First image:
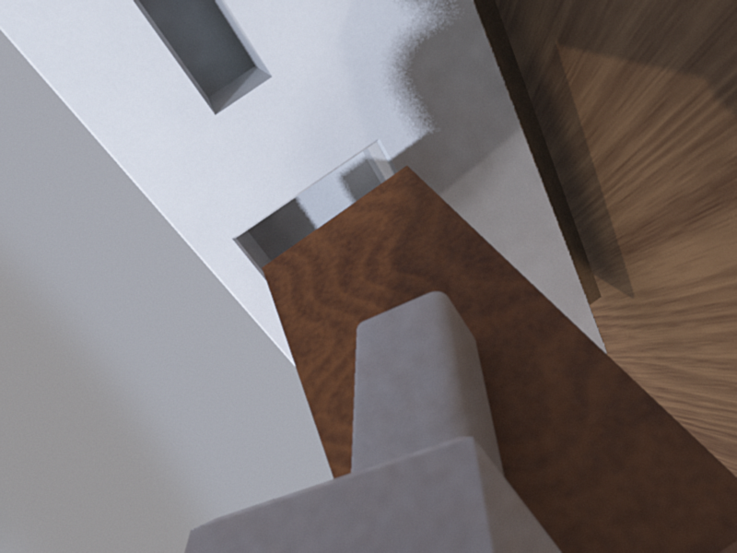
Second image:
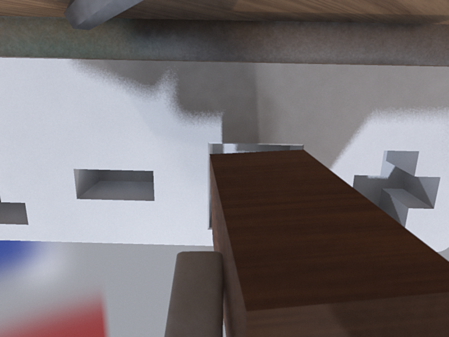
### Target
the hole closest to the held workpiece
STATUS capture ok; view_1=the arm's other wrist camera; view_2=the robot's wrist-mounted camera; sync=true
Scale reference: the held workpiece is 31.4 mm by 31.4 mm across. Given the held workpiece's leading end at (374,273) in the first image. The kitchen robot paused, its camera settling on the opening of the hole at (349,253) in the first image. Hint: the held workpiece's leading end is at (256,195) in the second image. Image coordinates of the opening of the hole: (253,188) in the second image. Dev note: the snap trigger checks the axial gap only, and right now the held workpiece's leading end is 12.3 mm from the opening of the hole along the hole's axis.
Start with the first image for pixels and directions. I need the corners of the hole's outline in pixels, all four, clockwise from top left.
(235,239), (378,142), (446,265), (325,349)
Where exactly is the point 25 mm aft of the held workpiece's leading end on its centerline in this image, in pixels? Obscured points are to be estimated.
(428,355)
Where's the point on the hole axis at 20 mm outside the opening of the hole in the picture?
(380,295)
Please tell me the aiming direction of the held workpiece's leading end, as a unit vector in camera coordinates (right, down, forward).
[-0.33, -0.53, 0.78]
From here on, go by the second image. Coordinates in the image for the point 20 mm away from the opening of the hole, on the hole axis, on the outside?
(258,209)
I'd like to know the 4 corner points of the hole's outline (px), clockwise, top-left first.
(209,143), (302,145), (295,230), (208,228)
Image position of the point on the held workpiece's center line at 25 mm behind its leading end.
(275,232)
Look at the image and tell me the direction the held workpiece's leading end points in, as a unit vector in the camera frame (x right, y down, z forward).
[-0.11, -0.31, 0.94]
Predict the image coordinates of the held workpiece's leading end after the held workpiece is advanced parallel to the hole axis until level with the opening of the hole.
(254,184)
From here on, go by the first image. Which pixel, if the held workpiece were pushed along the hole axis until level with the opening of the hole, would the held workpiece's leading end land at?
(356,249)
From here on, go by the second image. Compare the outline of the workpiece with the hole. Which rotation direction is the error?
Counterclockwise
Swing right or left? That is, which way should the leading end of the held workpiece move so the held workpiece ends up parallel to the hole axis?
Right
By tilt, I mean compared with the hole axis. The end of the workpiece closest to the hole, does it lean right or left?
It leans left.
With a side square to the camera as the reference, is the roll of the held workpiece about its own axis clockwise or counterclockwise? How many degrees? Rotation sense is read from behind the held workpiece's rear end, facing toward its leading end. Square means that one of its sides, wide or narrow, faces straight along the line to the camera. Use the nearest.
25.4 degrees clockwise
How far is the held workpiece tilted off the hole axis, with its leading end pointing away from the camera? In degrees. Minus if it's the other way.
-4.3
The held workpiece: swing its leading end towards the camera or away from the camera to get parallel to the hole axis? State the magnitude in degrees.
4.3 degrees away
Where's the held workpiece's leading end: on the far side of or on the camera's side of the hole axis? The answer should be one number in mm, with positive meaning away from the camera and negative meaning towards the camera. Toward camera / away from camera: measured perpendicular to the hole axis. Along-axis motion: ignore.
-1.6
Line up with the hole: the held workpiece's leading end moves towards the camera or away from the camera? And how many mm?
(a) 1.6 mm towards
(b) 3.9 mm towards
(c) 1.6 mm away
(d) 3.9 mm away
c
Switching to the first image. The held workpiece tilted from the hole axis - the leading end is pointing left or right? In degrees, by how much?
1.4 degrees left
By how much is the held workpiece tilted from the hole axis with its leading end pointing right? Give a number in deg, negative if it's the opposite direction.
-1.4
